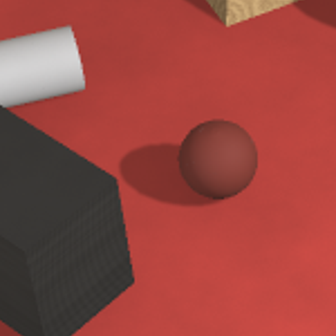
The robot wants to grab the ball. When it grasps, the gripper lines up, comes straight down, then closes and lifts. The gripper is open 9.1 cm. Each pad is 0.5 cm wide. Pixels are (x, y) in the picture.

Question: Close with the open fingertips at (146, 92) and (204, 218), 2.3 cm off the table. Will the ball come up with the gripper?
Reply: No.
